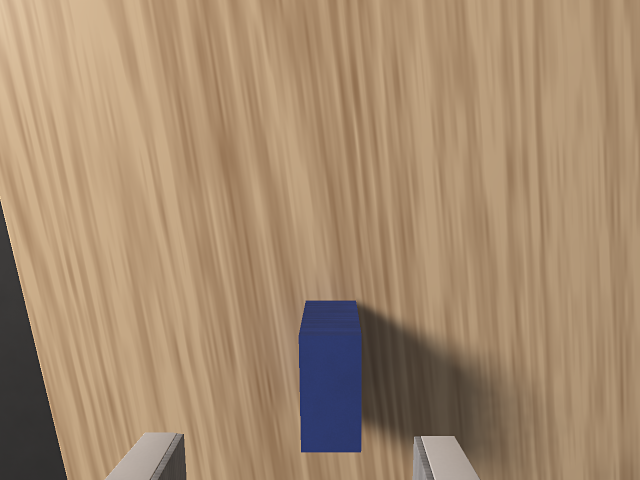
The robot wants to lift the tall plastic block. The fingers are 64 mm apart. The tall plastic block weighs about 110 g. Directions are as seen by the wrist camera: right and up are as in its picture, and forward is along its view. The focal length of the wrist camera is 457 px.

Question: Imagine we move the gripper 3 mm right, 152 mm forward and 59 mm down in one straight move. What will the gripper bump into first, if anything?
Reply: Nothing

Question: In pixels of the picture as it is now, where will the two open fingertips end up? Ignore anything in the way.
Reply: (263, 440) and (367, 442)

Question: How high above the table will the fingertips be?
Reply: 25 mm

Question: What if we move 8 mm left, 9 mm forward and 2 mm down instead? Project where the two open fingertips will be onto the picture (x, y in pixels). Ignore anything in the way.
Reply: (168, 461) and (378, 464)

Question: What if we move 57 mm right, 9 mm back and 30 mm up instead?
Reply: (393, 371) and (638, 373)

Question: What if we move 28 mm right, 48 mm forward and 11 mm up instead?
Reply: (293, 378) and (459, 379)

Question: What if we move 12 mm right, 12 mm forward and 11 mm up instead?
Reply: (235, 415) and (443, 417)

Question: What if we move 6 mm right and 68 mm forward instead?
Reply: (247, 390) and (395, 391)

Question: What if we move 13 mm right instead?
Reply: (231, 469) and (458, 472)
